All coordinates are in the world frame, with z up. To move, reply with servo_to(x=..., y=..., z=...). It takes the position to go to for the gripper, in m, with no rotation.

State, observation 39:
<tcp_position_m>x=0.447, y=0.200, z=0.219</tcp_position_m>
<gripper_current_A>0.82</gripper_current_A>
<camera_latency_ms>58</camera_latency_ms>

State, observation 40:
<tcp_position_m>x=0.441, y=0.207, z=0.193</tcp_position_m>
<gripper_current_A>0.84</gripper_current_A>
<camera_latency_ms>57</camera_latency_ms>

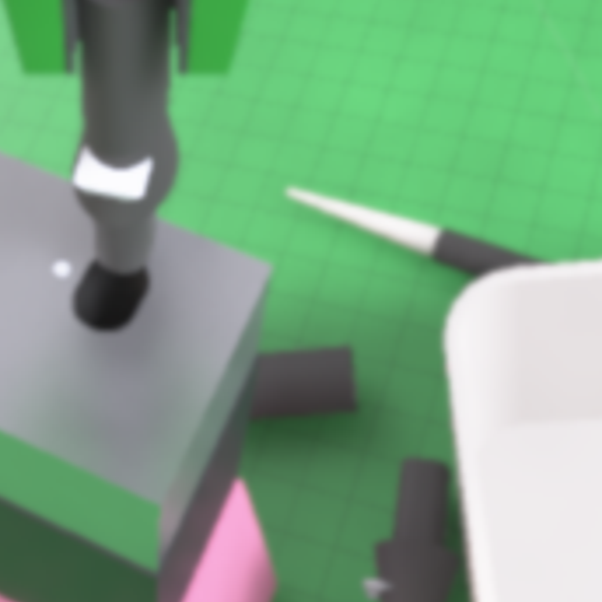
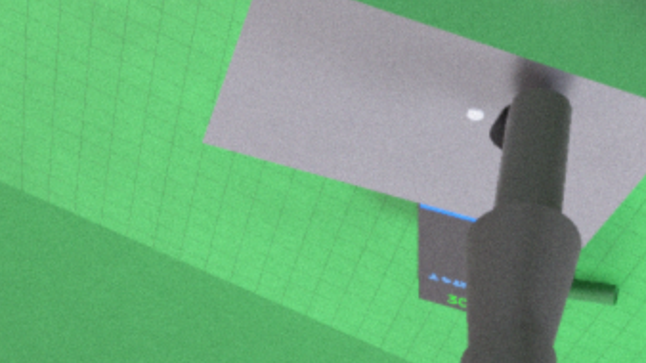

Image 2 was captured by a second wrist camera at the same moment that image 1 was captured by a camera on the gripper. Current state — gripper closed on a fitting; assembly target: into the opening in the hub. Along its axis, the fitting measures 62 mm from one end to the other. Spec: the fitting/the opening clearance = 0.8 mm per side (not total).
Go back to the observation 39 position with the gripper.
servo_to(x=0.447, y=0.200, z=0.219)

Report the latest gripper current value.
0.84 A

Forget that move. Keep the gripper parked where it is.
servo_to(x=0.441, y=0.207, z=0.193)
